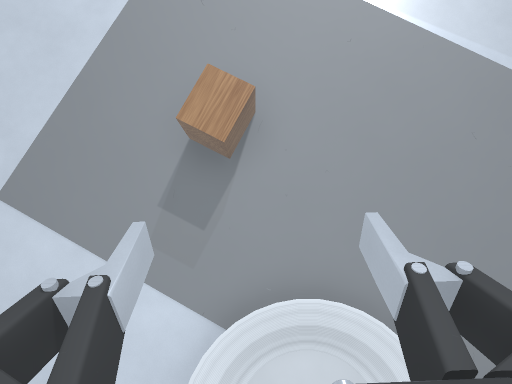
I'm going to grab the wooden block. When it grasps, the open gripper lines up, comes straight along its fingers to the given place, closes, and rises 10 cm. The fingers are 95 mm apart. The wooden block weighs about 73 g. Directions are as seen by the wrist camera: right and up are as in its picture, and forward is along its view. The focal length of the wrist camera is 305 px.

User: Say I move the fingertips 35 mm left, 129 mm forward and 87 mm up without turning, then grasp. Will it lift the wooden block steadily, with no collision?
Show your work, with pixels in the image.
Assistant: Open fingertips: (162, 116) and (270, 112)
Their height above the table: 31 mm
Way in: clear.
The fingers overlap it by 34 mm from their tips.
Width at the pads: 60 mm
Once gripped, the pads press on it about 10° from head-on.
Weight: about 73 g
Center of mass: (219, 114)
The pads can hold that.
Answer: Yes

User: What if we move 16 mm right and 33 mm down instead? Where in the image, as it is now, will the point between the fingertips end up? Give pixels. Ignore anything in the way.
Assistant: (291, 309)

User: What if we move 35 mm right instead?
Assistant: (334, 234)

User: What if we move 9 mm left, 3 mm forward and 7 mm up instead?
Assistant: (236, 219)

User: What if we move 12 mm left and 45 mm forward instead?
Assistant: (236, 224)
